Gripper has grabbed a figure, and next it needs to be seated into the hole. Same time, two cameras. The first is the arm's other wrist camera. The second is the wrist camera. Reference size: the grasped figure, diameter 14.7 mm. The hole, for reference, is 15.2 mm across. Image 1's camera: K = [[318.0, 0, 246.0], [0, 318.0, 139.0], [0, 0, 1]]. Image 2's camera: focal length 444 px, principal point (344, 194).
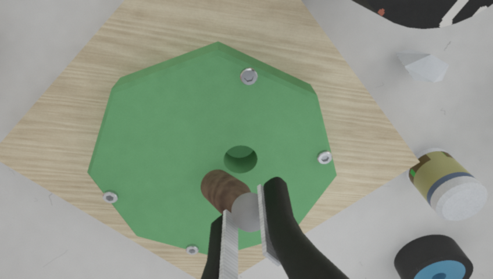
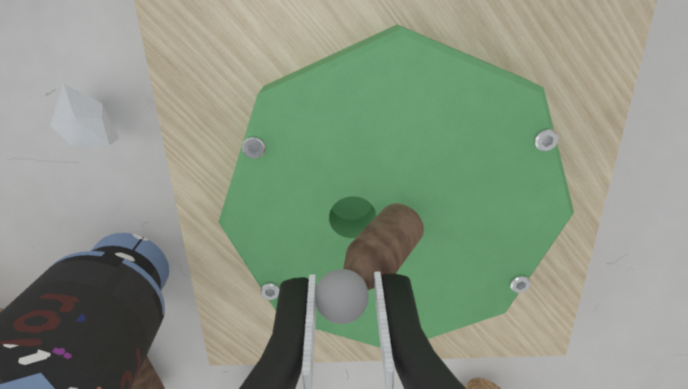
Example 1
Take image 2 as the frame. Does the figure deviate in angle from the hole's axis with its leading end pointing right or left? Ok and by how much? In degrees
right, 30.7 degrees

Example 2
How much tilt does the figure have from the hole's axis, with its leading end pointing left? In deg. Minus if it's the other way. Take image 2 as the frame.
-30.7
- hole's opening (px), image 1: (240, 159)
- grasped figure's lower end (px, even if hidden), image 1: (216, 185)
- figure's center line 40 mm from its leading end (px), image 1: (254, 214)
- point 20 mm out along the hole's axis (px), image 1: (242, 188)
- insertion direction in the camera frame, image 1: [-0.06, -0.52, 0.85]
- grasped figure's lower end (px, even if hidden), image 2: (401, 224)
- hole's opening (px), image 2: (352, 217)
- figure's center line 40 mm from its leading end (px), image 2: (335, 303)
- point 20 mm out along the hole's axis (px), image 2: (355, 252)
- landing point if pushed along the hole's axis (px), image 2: (399, 216)
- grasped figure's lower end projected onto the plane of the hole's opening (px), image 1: (216, 178)

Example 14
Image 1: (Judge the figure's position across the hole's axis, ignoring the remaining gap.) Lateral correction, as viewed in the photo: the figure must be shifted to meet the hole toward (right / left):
Right
